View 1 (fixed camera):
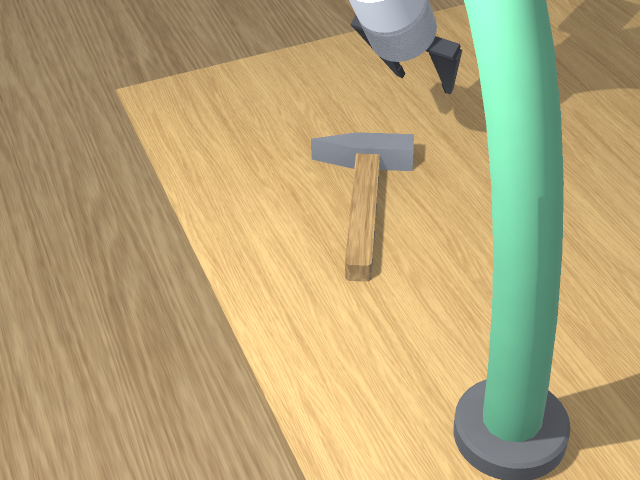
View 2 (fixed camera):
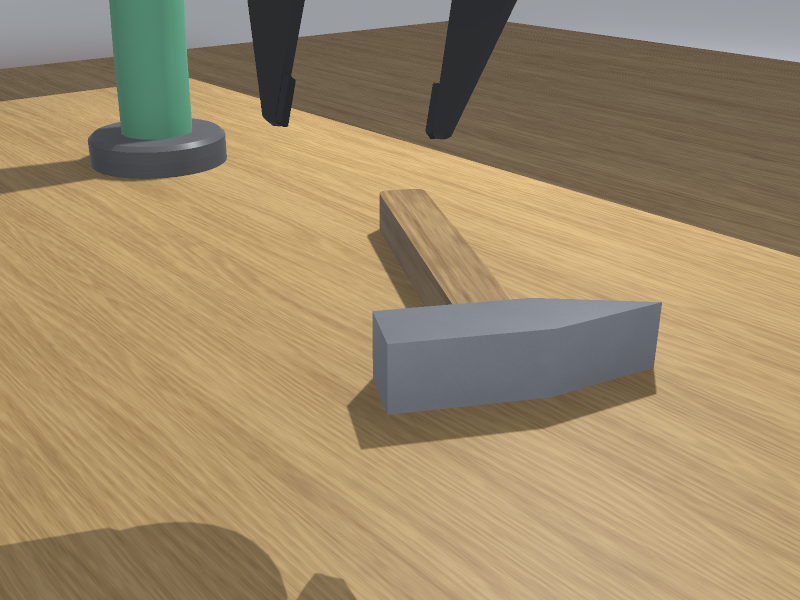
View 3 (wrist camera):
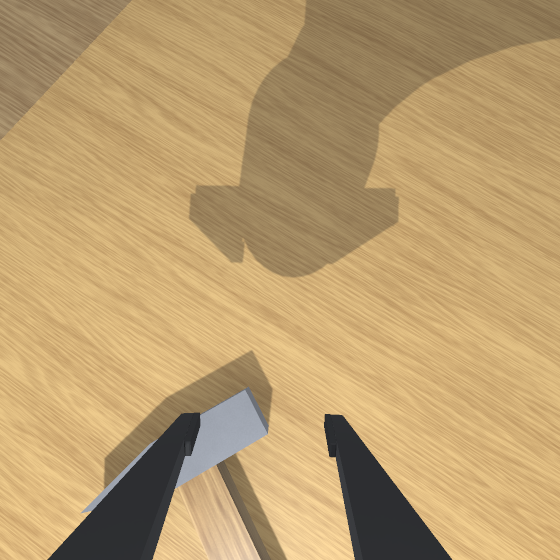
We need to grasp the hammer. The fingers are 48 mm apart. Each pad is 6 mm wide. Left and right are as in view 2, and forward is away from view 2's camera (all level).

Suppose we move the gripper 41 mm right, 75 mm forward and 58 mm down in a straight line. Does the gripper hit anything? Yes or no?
No
